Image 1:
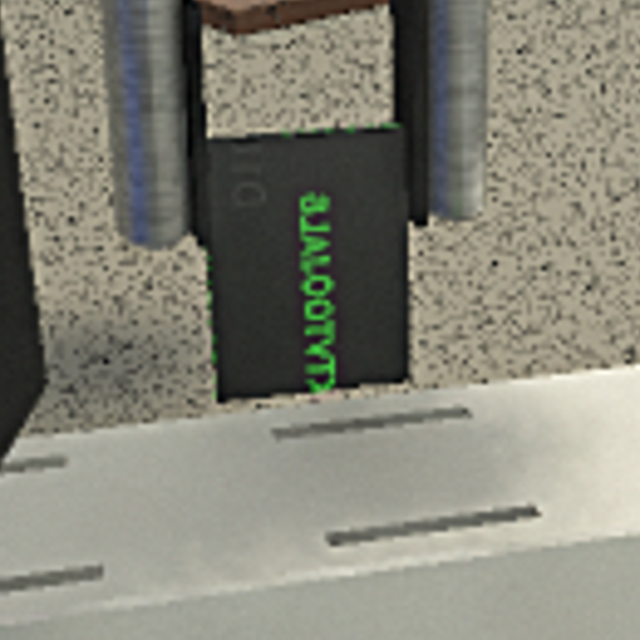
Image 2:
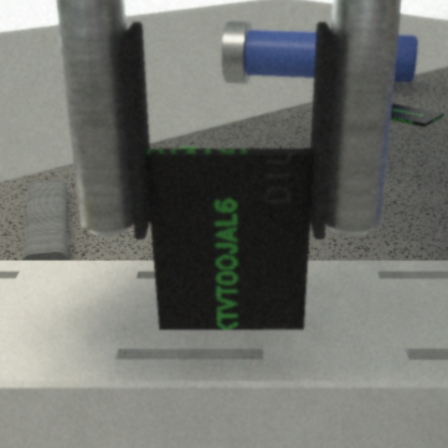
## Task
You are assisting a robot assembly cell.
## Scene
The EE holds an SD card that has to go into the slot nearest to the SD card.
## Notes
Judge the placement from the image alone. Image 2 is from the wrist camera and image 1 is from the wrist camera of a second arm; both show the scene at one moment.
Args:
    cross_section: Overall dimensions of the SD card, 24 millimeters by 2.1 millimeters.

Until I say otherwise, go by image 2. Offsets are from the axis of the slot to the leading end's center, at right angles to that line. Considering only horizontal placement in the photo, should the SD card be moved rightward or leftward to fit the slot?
It should be moved leftward.
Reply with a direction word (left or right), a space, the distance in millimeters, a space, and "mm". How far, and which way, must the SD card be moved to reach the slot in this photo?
left 7.1 mm
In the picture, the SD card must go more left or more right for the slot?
More left
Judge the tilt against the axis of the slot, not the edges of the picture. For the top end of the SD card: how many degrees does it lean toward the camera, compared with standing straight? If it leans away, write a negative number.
+5°
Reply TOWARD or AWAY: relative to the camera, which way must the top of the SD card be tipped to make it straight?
AWAY
